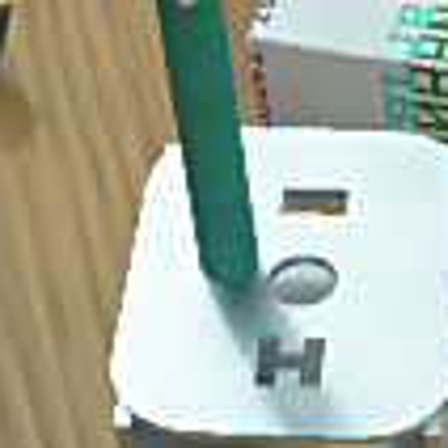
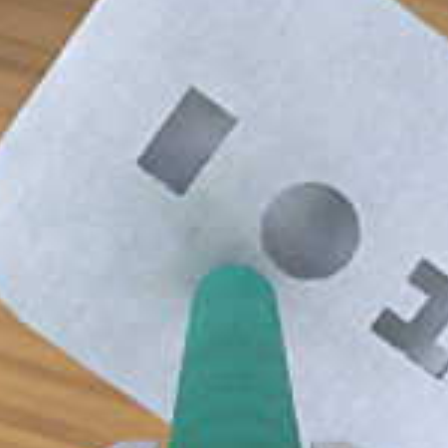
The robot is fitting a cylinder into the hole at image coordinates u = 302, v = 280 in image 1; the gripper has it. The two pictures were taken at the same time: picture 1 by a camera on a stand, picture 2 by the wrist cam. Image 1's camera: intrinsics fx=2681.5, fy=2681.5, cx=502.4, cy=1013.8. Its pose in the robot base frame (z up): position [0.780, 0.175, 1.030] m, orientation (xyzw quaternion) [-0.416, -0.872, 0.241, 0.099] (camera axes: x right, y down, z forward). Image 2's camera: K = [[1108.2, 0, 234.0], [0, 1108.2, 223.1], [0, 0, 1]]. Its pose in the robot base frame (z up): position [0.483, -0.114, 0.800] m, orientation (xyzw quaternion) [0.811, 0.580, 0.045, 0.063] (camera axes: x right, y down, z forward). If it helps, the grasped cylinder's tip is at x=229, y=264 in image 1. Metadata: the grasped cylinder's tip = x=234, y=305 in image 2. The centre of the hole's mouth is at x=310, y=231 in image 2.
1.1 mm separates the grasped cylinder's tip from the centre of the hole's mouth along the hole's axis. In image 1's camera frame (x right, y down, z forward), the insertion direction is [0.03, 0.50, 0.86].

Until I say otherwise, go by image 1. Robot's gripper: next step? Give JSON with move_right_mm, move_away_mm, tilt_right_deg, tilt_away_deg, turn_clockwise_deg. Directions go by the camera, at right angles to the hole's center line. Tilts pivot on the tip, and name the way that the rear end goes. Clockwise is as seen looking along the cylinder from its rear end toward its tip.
{"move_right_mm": 13.7, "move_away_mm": -5.7, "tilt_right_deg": 0, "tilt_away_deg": 0, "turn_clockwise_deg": 0}
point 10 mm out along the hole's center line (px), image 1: x=297, y=242
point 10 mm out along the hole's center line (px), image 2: x=315, y=244
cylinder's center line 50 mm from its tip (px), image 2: x=234, y=423
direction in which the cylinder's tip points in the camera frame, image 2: [0.00, -0.16, 0.99]
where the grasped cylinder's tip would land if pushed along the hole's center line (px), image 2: x=234, y=303
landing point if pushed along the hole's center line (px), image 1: x=230, y=268
